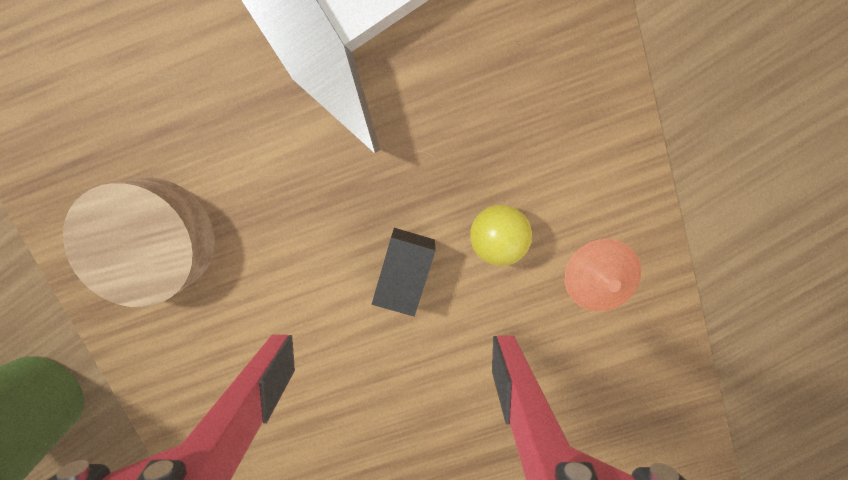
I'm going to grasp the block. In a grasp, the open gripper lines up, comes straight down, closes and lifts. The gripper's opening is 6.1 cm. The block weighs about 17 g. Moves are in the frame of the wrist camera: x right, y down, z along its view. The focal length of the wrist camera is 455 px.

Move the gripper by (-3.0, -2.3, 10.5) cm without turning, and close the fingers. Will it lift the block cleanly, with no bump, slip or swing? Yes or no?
No
